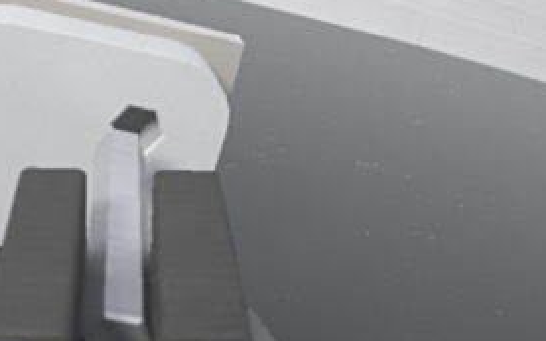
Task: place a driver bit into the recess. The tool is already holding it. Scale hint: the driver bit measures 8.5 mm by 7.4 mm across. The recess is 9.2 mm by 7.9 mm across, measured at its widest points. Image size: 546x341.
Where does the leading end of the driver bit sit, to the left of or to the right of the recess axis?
Left
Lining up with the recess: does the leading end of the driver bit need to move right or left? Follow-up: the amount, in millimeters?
3.7 mm right
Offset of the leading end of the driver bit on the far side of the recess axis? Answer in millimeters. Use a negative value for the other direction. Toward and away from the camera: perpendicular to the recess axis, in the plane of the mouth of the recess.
-2.1
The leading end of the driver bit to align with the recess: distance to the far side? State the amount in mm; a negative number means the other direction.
2.1
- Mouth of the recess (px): [137, 130]
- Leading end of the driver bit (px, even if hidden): [120, 150]
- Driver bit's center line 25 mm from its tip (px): [118, 216]
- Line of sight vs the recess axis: 21°
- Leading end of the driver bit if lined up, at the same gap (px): [144, 156]
